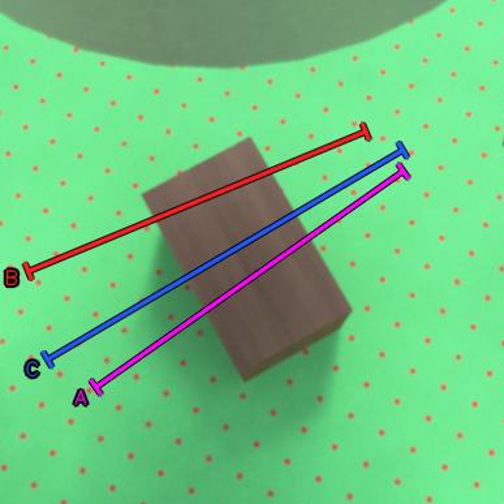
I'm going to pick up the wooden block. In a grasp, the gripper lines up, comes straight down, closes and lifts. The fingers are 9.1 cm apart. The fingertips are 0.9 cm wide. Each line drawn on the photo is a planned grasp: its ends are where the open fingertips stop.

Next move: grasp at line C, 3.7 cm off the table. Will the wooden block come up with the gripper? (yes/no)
no
